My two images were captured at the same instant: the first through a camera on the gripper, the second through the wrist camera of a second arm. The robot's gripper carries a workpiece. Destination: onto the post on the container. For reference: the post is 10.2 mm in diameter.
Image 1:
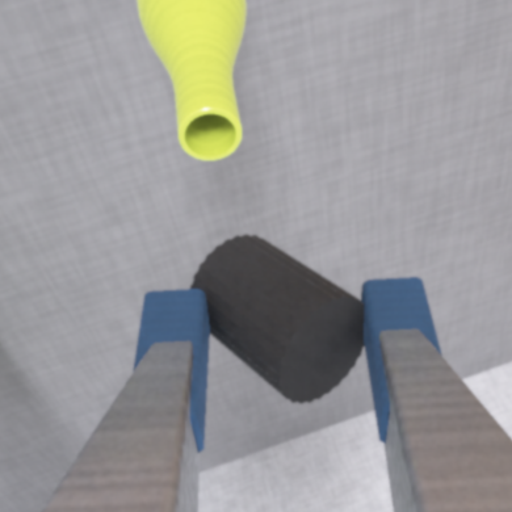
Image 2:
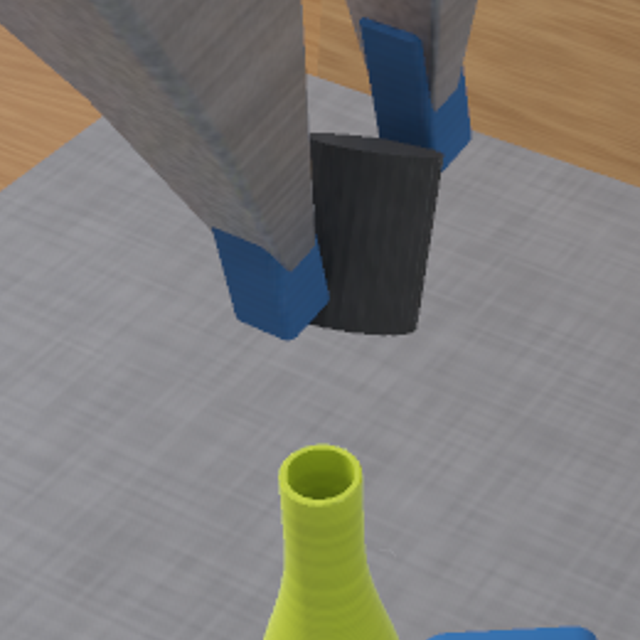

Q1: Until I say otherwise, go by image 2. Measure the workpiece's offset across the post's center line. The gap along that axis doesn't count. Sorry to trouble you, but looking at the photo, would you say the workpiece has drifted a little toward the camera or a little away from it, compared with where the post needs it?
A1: toward

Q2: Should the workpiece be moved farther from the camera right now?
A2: Yes

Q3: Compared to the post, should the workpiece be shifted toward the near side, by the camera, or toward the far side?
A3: Toward the far side, 3 mm.

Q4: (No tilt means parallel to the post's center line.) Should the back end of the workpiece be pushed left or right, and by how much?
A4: Left, 11°

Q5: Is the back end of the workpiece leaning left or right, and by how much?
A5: Right, 11°

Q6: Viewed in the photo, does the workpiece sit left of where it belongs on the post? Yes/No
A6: No

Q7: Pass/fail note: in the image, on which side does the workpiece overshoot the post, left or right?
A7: Right

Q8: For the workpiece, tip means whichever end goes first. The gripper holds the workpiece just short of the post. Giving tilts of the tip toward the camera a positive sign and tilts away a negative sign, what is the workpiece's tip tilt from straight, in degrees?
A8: +32°
